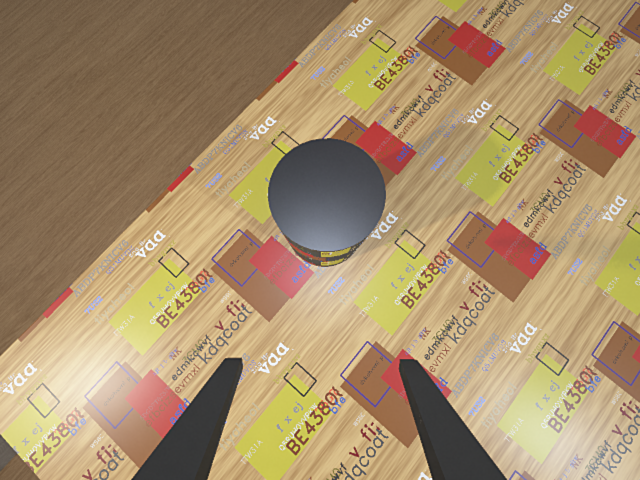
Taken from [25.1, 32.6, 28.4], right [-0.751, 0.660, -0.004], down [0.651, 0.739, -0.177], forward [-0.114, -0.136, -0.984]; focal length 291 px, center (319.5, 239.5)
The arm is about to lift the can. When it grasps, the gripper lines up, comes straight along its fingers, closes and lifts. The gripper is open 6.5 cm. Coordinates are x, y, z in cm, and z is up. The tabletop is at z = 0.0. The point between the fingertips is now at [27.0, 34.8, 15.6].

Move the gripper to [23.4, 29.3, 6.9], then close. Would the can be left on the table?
Yes

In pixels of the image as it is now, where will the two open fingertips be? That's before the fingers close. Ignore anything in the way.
[265, 243] and [352, 243]

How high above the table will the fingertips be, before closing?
6.9 cm

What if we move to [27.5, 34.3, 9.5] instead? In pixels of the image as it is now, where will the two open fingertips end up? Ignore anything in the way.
[258, 339] and [362, 339]

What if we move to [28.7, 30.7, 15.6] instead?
[154, 313] and [305, 314]
